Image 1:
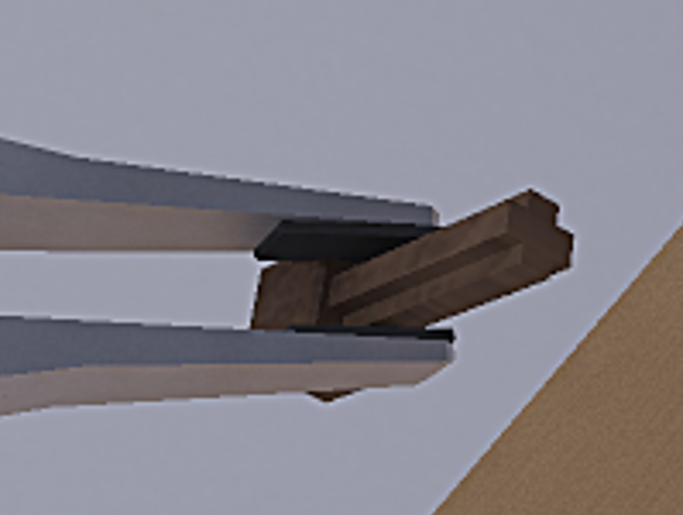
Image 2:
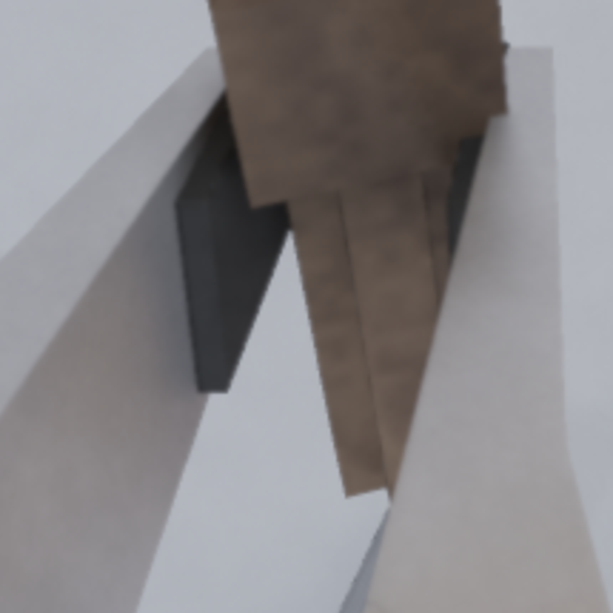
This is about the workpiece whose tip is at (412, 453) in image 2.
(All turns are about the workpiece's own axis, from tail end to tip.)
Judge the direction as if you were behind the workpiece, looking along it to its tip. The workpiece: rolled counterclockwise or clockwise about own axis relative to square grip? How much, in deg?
counterclockwise, 17.4°
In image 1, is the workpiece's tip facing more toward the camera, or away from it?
toward
